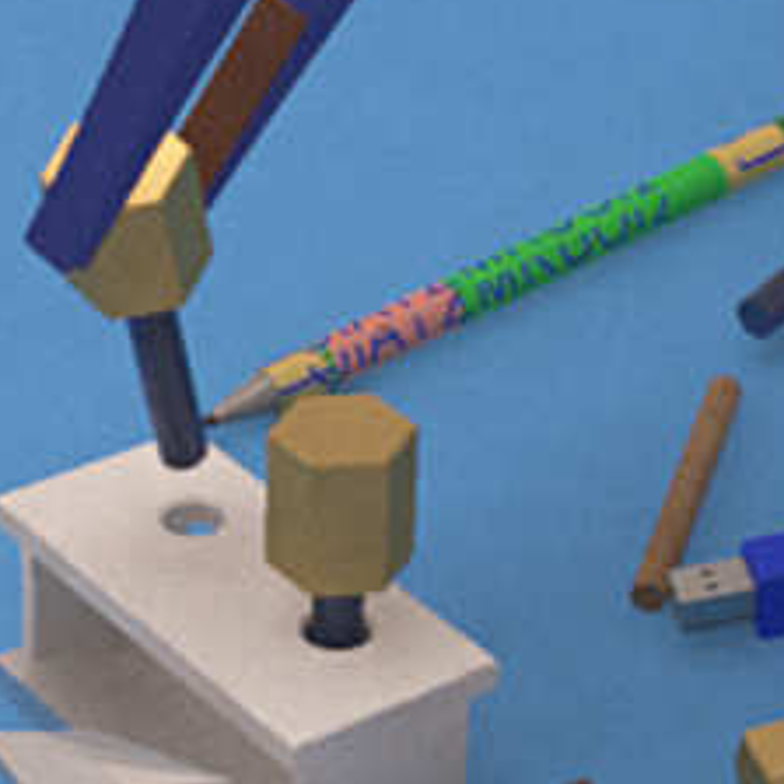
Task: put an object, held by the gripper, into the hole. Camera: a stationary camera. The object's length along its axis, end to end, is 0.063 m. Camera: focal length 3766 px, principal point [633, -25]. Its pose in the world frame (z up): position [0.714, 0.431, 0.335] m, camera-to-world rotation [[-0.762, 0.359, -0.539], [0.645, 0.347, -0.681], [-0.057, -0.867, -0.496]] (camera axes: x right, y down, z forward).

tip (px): [183, 451]
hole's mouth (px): [193, 515]
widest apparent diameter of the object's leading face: 52 px
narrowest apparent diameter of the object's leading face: 38 px
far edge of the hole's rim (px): [193, 498]
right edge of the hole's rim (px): [225, 515]
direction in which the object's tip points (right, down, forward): [0.07, 0.73, 0.68]
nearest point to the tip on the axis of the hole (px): [194, 462]
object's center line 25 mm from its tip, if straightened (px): [185, 306]
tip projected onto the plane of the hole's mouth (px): [183, 504]
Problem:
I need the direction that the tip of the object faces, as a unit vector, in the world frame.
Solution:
[-0.16, -0.17, -0.97]
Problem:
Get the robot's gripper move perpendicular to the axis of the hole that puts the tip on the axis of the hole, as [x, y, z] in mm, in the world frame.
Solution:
[0.5, 3.6, 0.1]
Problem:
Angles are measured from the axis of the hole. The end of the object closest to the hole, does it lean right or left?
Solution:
It leans right.
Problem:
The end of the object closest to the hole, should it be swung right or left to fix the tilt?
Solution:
It should be swung left.
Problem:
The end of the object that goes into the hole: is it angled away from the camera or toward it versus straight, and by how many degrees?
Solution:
Away from the camera, 18°
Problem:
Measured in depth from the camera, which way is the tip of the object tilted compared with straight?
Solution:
Away from the camera
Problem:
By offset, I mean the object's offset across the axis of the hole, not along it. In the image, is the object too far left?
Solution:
Yes
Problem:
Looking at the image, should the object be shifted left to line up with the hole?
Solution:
No
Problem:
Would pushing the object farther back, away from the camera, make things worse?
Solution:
Yes
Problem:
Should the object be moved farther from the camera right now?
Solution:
No
